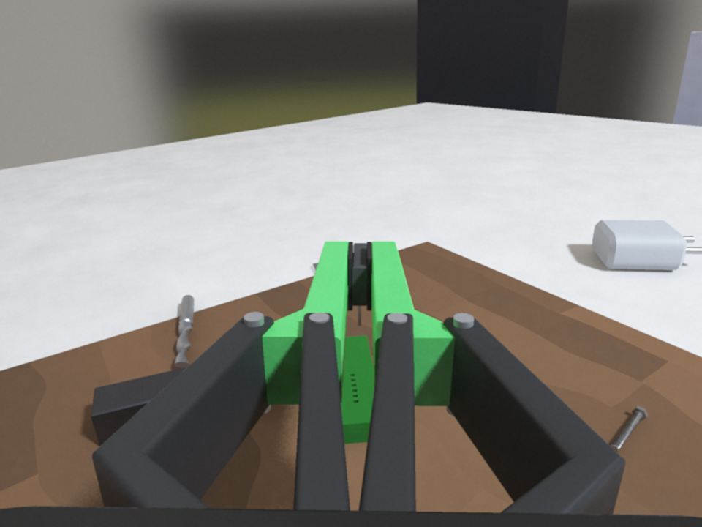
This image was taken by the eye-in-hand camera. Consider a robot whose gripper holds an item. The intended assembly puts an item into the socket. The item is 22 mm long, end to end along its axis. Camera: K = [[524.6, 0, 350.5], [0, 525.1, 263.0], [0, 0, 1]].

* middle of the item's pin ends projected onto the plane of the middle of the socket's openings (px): (363, 413)
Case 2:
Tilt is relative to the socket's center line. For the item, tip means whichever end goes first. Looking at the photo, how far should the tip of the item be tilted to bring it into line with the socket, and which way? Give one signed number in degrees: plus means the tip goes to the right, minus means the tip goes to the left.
2°
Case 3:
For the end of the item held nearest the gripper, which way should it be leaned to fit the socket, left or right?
left
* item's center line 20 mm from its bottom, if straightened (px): (357, 259)
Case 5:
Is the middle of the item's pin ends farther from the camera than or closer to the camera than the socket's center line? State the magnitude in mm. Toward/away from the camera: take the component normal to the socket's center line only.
closer, 16 mm
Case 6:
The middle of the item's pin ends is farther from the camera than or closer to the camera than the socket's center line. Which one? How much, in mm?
closer, 16 mm
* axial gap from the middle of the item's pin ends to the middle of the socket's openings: 43 mm
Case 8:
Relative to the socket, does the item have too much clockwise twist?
Yes.
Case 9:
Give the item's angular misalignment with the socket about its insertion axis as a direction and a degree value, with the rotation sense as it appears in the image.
clockwise 6 deg
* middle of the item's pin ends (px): (359, 312)
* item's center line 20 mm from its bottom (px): (360, 259)
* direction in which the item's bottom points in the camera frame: [0.00, 0.92, 0.38]
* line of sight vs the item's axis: 62°
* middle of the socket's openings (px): (354, 387)
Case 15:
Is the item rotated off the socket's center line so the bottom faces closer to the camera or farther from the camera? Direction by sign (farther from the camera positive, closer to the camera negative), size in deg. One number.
-1
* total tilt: 2°
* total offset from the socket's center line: 16 mm
